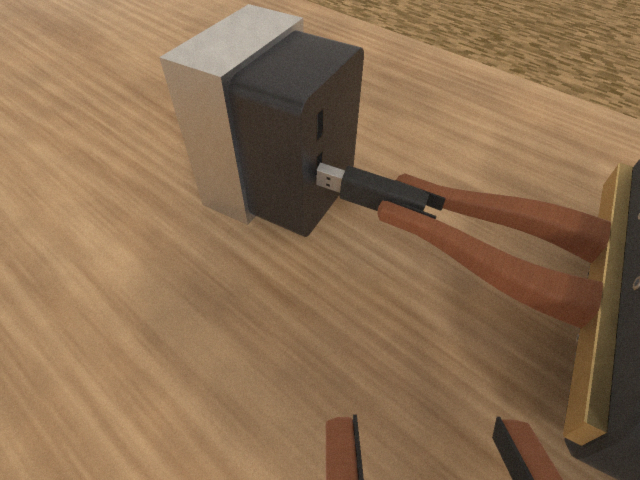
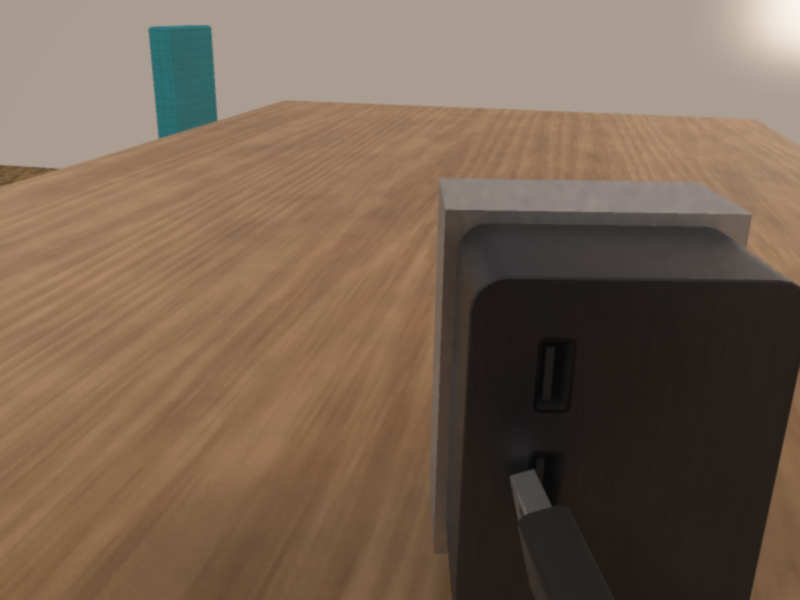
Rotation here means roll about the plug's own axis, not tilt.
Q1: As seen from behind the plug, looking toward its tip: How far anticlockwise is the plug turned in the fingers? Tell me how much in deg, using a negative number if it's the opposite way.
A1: 13
